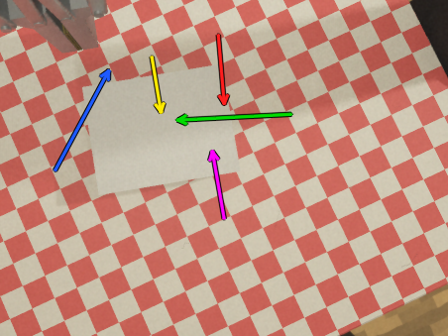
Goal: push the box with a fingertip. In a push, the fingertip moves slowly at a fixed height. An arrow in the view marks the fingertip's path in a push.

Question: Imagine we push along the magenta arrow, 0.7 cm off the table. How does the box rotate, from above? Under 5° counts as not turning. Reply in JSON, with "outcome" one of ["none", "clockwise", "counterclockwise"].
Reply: {"outcome": "counterclockwise"}
